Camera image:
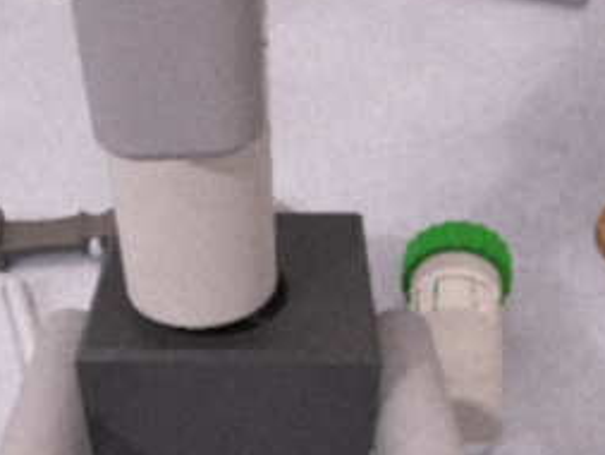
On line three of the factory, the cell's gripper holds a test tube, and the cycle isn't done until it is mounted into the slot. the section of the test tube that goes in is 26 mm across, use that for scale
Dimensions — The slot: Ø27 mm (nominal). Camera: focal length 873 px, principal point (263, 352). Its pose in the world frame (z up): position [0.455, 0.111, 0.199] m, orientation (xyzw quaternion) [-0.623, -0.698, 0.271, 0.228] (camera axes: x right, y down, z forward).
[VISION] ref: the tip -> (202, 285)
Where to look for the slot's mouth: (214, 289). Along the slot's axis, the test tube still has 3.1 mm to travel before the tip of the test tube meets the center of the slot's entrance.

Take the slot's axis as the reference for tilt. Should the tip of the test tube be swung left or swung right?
It should be swung left.
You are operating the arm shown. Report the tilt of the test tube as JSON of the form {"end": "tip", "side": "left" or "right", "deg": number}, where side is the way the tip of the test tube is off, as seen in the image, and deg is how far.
{"end": "tip", "side": "right", "deg": 2}
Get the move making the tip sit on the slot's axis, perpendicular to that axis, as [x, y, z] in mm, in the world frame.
[-3.1, 1.5, -0.5]
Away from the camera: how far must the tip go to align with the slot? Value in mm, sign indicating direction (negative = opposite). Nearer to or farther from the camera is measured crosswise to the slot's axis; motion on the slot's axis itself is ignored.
2.8
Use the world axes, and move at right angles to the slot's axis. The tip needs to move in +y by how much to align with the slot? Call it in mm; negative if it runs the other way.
1.5
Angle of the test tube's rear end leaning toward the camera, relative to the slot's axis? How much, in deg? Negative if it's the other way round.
0
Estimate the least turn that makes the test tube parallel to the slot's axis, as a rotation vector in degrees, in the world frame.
[-2, 0, 0]
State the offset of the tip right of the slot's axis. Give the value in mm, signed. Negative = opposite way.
-2.1
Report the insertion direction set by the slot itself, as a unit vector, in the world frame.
[0.15, 0.00, -0.99]
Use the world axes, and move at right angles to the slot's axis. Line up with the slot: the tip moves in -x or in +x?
-x
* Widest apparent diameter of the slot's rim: 148 px
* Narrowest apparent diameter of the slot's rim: 87 px
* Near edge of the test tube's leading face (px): (204, 326)
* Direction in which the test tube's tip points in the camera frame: [0.04, 0.77, 0.64]
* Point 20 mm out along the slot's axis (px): (210, 192)
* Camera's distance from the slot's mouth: 15.9 cm
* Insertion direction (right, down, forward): [0.00, 0.77, 0.64]
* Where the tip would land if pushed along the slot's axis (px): (203, 299)
